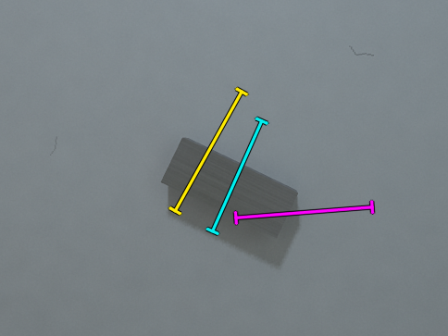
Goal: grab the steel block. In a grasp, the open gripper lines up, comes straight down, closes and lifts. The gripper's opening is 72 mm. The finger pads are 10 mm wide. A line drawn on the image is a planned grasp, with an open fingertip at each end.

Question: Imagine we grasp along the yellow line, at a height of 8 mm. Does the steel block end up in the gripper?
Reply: Yes
